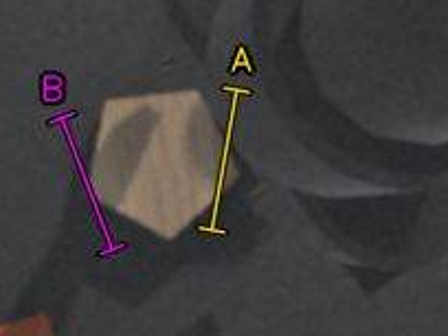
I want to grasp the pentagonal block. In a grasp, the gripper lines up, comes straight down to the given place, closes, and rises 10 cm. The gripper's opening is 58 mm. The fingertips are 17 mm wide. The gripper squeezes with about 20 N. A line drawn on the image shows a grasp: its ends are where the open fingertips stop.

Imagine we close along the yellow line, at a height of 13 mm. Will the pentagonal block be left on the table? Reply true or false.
true
